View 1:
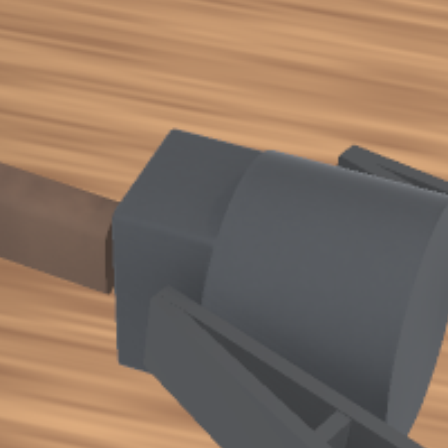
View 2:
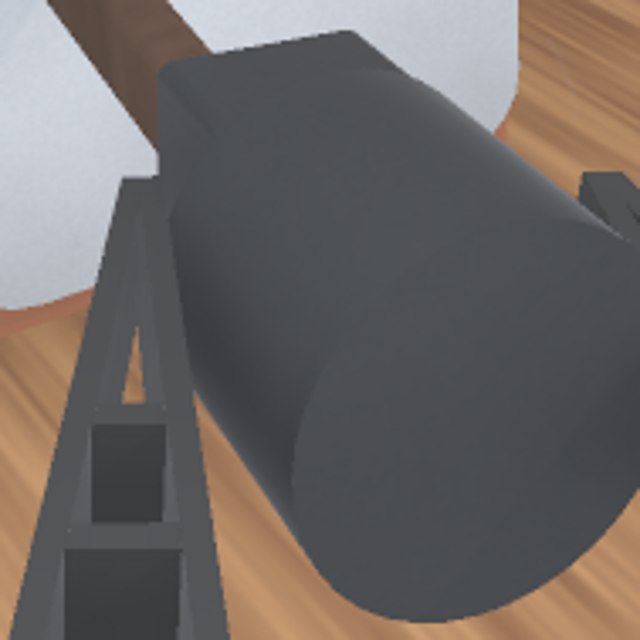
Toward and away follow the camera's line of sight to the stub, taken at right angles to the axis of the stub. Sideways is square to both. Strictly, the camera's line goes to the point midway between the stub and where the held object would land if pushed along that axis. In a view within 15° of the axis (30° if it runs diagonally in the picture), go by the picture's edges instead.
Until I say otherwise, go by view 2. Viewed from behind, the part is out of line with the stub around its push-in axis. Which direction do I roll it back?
Counterclockwise
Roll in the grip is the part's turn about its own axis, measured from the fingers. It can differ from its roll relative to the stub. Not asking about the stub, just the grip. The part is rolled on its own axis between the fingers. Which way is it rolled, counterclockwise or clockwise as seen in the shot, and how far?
Counterclockwise, 2°
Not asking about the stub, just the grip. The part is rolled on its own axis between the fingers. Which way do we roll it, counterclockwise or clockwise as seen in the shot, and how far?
Clockwise, 2°
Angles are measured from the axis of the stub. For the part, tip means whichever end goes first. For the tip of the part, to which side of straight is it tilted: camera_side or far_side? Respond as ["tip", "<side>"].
["tip", "far_side"]
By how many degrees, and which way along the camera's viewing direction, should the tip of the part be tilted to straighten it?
4° toward the camera
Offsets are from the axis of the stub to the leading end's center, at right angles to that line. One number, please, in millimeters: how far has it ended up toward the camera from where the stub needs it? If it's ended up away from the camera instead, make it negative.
+2.1 mm
